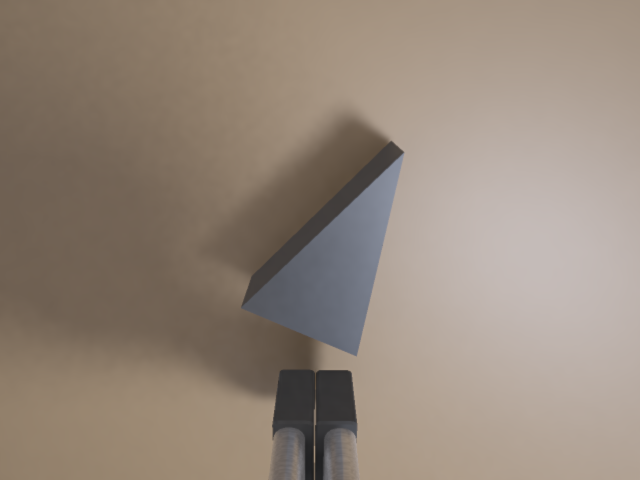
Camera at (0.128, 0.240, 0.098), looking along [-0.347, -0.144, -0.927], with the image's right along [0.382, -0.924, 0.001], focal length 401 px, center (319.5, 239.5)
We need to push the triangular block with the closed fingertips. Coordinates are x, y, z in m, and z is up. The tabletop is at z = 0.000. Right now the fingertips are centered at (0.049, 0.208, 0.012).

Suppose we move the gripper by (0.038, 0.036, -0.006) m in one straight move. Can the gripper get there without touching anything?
No.
